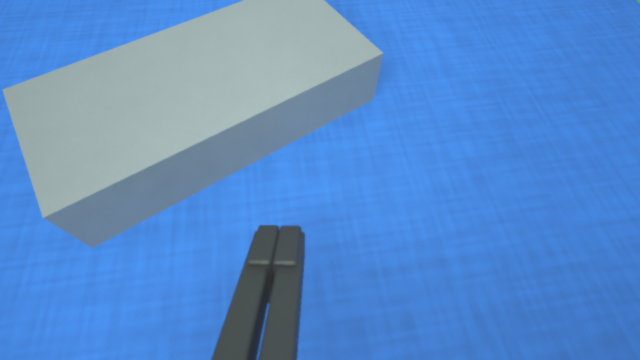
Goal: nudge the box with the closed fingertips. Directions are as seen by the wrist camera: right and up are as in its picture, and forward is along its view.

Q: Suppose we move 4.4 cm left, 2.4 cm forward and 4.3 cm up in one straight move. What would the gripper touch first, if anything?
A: The box

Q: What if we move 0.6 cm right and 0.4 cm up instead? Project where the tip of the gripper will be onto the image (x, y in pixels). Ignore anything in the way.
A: [301, 231]

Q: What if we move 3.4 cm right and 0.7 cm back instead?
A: [407, 248]

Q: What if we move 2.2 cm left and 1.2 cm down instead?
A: [201, 288]
